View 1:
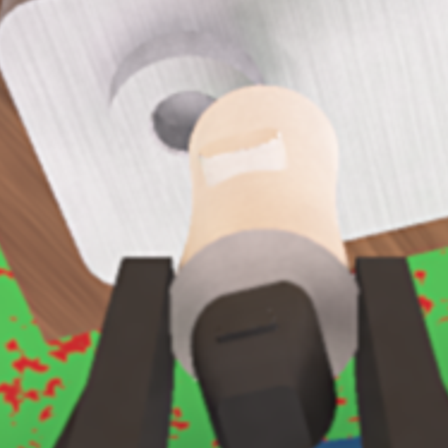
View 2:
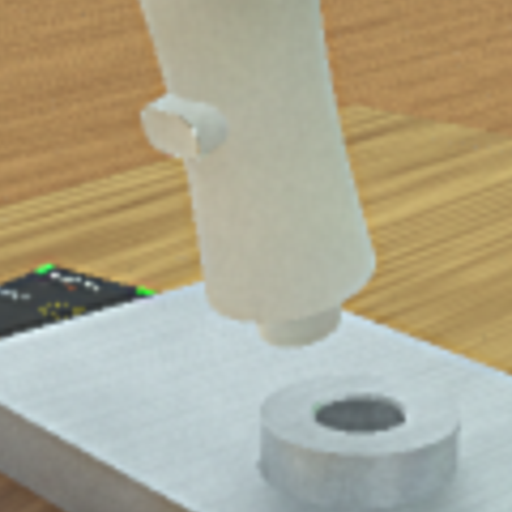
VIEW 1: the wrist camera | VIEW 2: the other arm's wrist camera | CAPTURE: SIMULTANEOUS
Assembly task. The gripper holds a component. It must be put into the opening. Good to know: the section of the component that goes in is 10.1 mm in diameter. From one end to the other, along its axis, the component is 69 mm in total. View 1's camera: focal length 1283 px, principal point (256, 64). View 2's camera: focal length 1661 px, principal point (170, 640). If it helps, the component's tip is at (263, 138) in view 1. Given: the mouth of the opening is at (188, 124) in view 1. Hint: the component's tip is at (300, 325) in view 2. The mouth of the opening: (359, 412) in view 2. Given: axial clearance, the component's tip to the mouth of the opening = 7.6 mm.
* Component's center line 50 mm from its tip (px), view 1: (264, 318)
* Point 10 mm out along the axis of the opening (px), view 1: (190, 166)
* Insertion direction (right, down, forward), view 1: [-0.07, -0.53, 0.84]
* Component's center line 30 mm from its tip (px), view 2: (248, 82)
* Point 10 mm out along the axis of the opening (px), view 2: (362, 330)
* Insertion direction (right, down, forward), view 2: [0.03, 0.85, 0.52]
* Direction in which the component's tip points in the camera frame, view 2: [0.23, 0.74, 0.64]
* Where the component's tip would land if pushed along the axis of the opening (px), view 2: (299, 385)
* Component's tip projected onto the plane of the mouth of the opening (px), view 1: (259, 107)

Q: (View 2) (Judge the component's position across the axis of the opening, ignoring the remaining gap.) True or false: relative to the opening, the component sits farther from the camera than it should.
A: True

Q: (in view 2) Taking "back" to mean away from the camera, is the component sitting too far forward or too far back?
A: too far back

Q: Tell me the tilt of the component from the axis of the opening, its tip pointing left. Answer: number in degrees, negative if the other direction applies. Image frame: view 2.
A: -11

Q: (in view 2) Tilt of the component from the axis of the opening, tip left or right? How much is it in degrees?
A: Right, 11°

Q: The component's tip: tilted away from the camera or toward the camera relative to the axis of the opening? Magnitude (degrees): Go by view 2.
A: Away, 10°

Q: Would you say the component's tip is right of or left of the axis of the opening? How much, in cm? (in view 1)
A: Right, 1.02 cm

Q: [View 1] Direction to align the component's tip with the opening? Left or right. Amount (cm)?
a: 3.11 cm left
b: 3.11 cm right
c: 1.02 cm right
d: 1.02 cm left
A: d
